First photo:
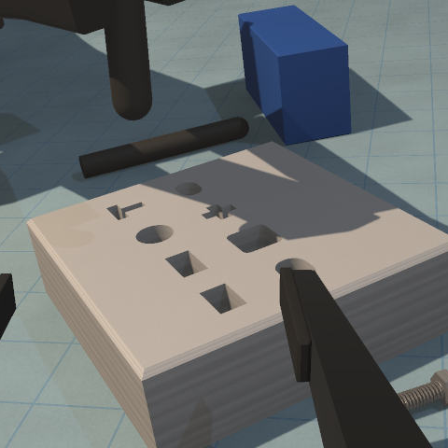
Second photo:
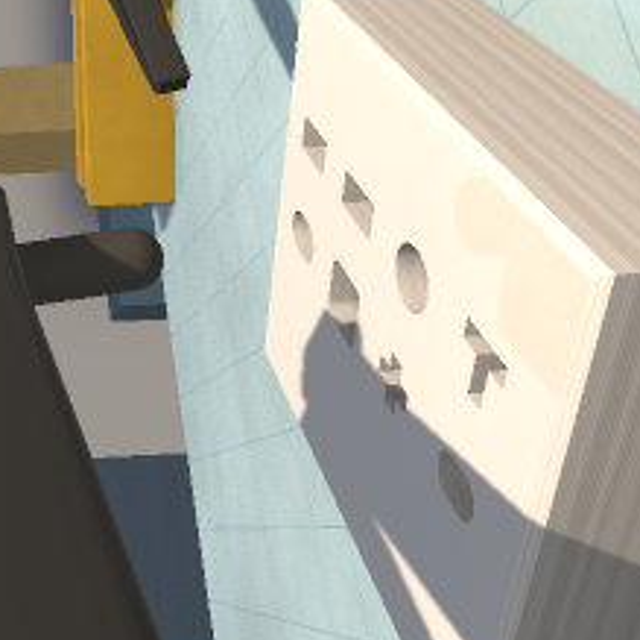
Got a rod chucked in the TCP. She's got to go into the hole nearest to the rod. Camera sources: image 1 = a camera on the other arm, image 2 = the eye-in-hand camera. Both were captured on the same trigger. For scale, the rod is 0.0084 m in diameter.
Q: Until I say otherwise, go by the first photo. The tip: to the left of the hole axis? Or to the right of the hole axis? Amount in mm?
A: 0 mm
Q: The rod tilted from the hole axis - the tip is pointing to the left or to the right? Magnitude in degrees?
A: 5° left
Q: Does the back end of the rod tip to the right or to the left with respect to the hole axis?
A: right
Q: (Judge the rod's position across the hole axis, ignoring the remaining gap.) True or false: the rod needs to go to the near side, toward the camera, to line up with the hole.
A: False
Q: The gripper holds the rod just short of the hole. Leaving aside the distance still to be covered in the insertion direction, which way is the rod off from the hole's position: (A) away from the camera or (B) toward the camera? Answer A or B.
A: B
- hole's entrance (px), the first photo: [154, 234]
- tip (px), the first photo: [134, 119]
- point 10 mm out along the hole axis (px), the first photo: [147, 196]
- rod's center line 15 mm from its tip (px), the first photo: [127, 47]
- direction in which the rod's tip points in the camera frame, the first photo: [0.04, 0.90, 0.44]
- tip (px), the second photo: [162, 253]
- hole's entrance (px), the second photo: [411, 278]
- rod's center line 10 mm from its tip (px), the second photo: [88, 265]
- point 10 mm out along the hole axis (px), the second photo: [334, 282]
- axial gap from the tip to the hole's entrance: 31 mm
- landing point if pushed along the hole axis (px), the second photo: [393, 241]
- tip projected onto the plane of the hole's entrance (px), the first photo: [158, 245]
